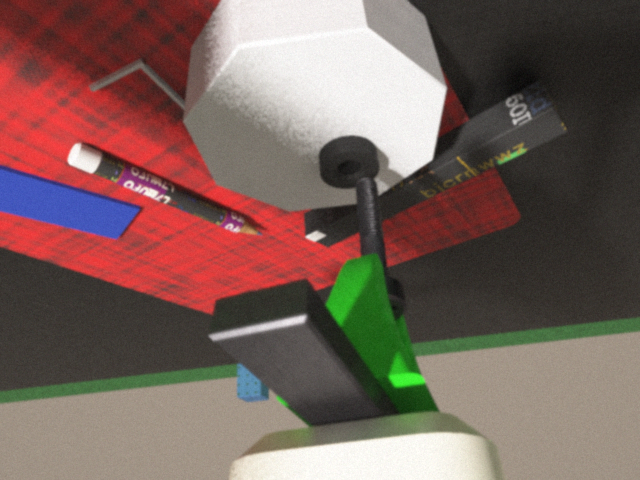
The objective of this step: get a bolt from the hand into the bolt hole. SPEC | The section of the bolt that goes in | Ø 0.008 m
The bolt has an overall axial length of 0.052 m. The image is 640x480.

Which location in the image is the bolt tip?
(366, 185)
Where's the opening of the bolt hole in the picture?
(349, 171)
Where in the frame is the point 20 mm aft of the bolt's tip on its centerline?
(370, 226)
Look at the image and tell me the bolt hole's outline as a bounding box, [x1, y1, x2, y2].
[337, 163, 361, 178]
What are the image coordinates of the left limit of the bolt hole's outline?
(337, 173)
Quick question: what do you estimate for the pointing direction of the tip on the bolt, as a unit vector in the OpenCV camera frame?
[0.00, -0.74, 0.67]
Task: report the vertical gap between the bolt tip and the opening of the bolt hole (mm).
7 mm
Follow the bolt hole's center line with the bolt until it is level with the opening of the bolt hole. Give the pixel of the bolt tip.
(363, 168)
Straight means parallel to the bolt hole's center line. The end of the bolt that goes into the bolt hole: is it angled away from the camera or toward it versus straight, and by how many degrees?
Away from the camera, 13.0°
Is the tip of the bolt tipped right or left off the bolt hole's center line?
right
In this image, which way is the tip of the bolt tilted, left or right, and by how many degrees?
Right, 2.3 degrees
